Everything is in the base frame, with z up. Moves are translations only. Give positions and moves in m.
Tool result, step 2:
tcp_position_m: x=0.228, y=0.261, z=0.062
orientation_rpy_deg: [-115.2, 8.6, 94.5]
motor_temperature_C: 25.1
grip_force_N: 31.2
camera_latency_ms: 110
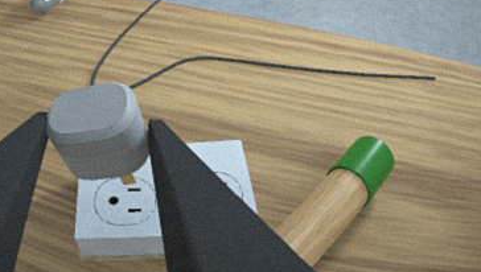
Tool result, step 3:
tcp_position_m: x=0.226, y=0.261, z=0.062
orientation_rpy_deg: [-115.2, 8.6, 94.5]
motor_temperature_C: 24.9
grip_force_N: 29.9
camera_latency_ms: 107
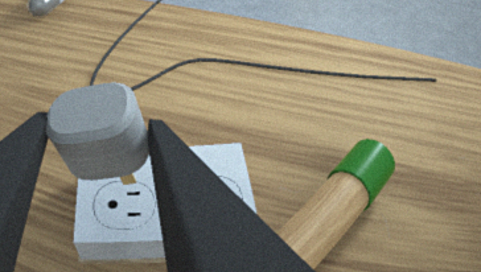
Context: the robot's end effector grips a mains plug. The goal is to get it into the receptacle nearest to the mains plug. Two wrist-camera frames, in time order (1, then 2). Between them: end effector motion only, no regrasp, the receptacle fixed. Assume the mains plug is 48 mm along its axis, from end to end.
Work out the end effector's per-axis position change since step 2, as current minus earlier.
x=-0.002, y=0.000, z=0.000
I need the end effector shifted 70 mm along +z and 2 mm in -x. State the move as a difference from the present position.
x=-0.002, y=0.000, z=0.070
